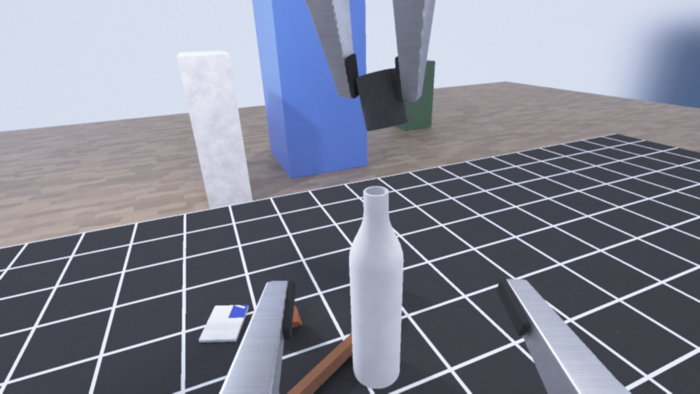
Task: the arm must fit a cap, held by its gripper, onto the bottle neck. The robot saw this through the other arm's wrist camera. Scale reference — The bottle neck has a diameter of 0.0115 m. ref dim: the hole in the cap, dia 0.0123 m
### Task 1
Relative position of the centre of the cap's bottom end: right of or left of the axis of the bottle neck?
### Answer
right

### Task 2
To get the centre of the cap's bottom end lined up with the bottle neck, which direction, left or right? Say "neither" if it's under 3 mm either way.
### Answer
left

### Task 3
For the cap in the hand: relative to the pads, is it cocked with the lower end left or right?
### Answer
right

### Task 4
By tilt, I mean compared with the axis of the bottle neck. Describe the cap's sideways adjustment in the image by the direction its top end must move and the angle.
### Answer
Right, 12°

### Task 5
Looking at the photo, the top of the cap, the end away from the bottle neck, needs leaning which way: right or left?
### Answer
right

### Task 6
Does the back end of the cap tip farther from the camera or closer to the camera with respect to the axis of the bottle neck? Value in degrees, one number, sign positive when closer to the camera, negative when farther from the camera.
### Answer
-11

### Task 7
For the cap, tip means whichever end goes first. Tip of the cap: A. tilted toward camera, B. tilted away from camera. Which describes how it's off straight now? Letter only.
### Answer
A
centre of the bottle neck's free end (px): (376, 190)
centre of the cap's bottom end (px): (387, 126)
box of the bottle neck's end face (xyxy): [363, 186, 388, 196]
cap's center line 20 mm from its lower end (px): (377, 78)
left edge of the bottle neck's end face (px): (363, 190)
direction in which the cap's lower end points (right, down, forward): [0.22, 0.95, 0.20]
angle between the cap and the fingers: 23°
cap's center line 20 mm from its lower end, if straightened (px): (387, 76)
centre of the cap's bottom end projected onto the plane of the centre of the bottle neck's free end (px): (386, 190)
